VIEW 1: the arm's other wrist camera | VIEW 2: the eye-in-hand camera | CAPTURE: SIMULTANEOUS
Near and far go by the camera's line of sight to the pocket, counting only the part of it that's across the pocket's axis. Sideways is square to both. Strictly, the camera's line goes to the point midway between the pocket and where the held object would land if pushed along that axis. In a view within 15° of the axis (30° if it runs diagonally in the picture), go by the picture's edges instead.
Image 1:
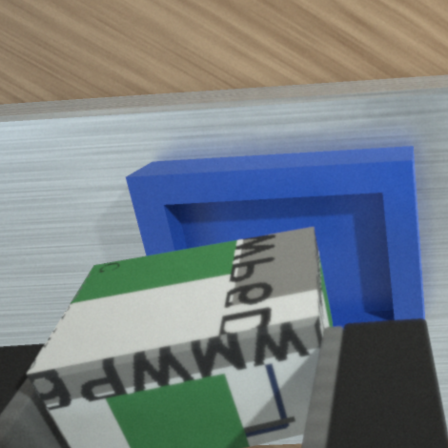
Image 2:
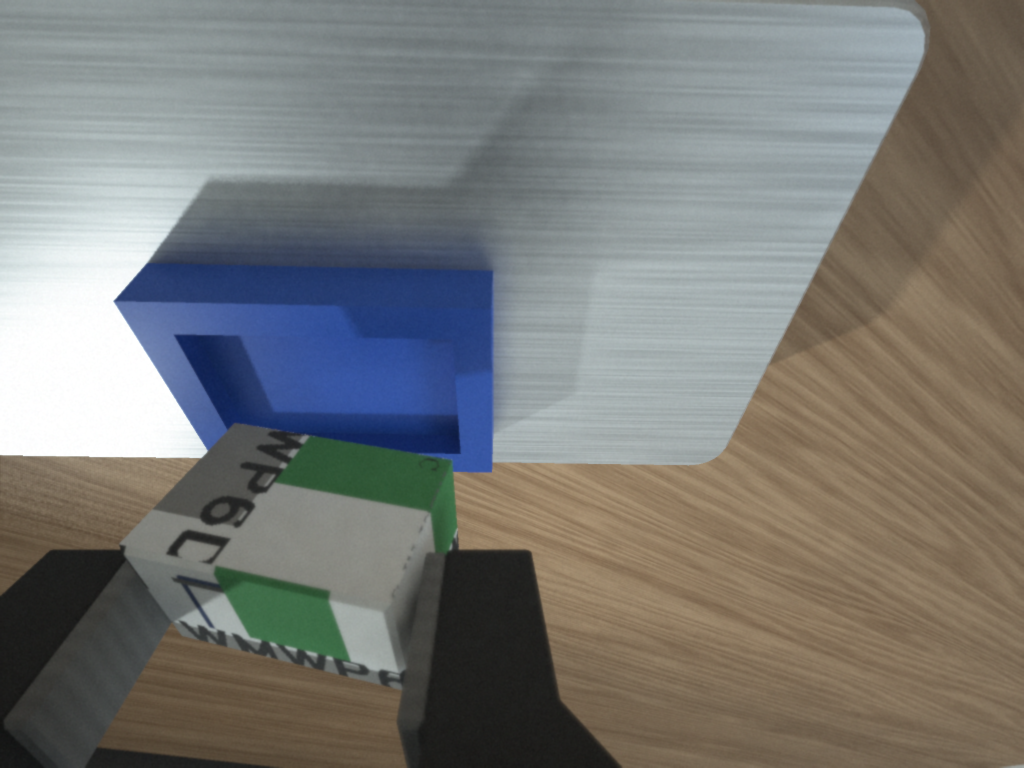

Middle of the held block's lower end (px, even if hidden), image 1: (223, 292)
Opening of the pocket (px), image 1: (283, 266)
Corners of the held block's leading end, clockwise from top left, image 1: (101, 265), (310, 228), (327, 316), (140, 354)
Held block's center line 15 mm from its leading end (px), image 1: (207, 369)
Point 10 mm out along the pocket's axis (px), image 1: (266, 297)
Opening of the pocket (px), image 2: (334, 401)
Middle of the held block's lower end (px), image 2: (353, 485)
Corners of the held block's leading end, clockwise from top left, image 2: (243, 424), (449, 459), (456, 541), (275, 506)
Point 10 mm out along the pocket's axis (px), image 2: (316, 454)
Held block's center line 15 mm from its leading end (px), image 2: (296, 580)
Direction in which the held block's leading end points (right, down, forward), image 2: [0.21, -0.59, 0.78]
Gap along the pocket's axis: 13.0 mm
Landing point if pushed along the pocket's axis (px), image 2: (371, 414)
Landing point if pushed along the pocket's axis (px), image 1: (251, 252)
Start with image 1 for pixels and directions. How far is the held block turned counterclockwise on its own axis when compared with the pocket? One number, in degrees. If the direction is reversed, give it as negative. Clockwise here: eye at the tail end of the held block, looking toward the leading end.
+1
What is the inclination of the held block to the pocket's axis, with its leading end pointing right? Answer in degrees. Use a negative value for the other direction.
-15
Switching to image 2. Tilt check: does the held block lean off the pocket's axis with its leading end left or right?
Right
